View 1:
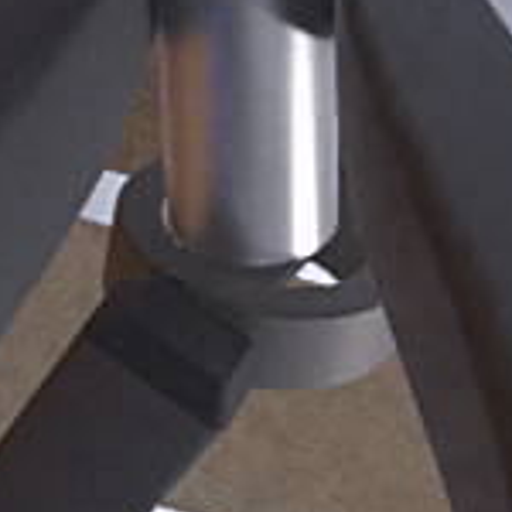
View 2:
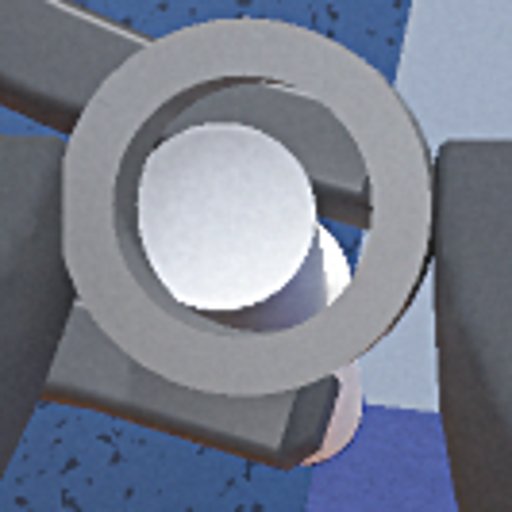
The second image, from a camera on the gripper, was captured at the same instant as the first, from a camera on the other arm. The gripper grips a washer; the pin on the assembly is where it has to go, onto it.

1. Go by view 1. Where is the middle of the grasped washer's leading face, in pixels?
(267, 226)
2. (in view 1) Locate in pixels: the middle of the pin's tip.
(253, 217)
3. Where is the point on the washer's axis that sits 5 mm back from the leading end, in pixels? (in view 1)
(255, 280)
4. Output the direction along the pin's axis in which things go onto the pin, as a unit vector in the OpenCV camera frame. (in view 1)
[0.00, -0.93, -0.36]
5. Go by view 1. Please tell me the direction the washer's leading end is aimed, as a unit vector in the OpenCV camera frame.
[0.21, -0.93, -0.31]
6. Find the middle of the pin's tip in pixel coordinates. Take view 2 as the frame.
(220, 215)
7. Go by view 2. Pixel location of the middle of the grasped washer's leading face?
(259, 207)
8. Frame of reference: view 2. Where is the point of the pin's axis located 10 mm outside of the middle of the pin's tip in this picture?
(206, 185)
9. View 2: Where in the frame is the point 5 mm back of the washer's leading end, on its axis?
(245, 206)
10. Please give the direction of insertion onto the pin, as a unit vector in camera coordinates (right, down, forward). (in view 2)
[-0.01, 0.21, 0.98]
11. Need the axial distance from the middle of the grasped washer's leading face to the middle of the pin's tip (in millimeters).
2.5 mm
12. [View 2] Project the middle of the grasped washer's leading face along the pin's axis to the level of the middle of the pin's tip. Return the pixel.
(262, 214)
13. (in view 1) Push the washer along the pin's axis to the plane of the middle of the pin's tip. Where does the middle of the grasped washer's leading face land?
(267, 197)
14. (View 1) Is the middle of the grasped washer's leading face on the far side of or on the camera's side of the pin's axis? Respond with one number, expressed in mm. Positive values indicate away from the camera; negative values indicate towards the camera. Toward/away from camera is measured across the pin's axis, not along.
2.5
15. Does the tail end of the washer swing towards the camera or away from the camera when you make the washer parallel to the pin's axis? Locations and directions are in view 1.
Away
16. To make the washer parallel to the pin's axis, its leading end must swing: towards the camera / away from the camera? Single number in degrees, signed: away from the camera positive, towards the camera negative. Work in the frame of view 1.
-2.2
